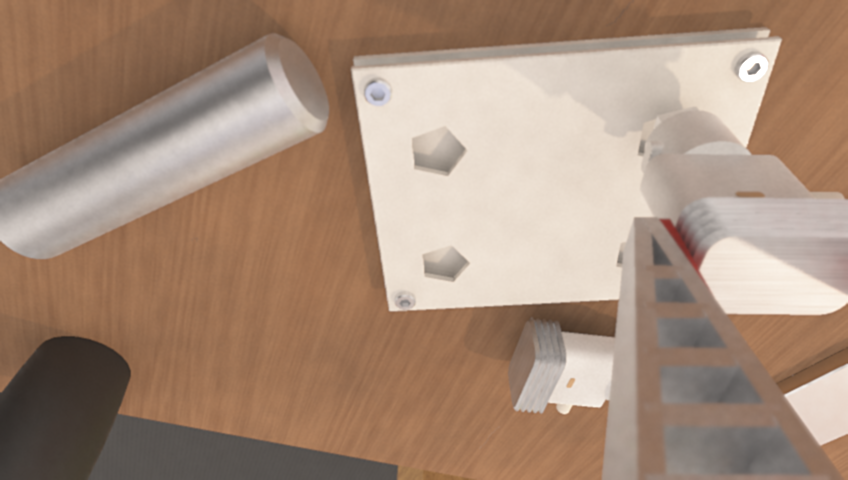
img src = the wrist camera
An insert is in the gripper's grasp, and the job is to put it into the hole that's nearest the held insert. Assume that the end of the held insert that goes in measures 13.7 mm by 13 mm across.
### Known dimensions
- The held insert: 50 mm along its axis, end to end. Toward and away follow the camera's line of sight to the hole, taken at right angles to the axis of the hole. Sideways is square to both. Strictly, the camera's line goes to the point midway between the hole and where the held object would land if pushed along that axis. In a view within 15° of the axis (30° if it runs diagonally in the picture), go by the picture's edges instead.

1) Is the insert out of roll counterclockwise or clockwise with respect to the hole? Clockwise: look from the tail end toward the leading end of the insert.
Clockwise
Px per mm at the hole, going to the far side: 3.3
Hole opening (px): (665, 137)
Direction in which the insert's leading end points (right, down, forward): [0.00, -0.63, 0.77]
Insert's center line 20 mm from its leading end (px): (709, 178)
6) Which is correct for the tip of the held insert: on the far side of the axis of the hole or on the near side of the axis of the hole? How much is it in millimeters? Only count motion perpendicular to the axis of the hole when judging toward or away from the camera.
3.7 mm to the near side
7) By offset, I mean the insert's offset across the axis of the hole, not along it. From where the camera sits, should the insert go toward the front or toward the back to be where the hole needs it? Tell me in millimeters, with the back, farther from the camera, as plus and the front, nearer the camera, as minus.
+3.7 mm
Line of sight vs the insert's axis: 36 degrees
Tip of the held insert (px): (676, 131)
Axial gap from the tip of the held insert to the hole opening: 5.2 mm
